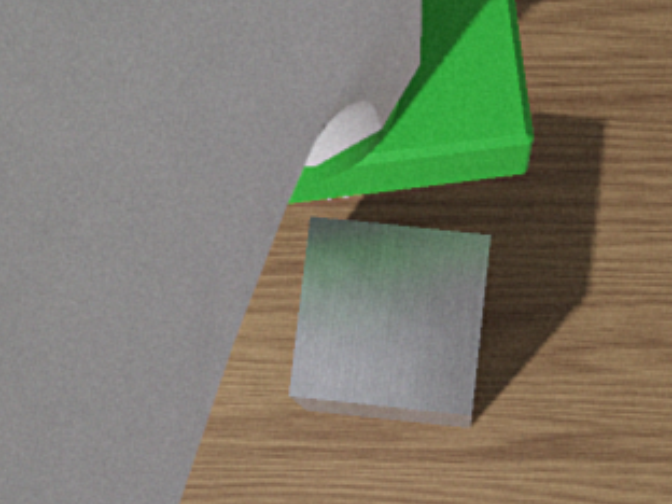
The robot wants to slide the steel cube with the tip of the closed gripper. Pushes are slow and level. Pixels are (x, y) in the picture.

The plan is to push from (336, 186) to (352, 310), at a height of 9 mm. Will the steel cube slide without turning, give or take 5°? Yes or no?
No
